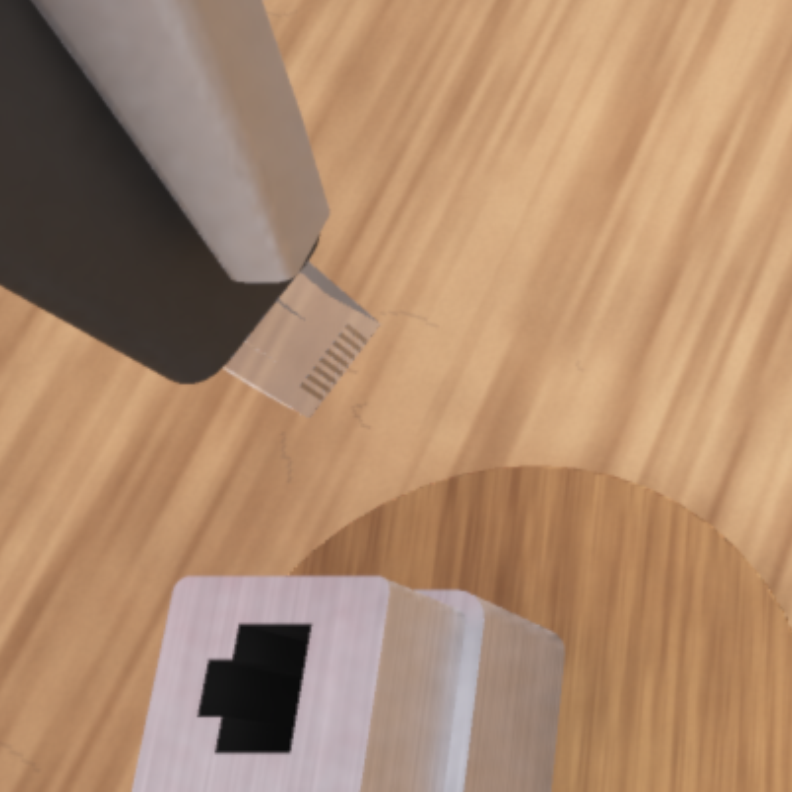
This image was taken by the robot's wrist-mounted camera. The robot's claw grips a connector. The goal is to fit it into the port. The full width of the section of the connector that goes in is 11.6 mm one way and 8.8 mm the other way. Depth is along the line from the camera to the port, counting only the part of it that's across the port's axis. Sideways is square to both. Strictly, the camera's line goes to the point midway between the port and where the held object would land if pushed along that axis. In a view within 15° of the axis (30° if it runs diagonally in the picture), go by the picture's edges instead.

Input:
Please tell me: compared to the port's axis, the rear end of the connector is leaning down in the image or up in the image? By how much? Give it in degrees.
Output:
0.0°
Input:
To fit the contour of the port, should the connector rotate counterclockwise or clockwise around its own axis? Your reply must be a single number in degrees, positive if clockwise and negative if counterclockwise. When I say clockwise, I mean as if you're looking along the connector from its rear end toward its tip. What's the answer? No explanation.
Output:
-28.5
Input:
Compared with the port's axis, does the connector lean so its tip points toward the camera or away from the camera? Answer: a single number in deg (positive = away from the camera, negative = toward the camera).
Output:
0.0
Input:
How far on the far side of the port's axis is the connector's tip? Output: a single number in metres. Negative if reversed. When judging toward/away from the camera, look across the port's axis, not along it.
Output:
+0.0133
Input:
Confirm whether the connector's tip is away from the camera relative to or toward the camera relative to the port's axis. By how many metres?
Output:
away, 0.0133 m
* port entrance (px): (264, 687)
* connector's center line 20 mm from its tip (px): (177, 253)
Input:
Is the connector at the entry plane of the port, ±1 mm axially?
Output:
yes
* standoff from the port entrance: 0.0002 m
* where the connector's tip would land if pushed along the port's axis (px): (321, 357)
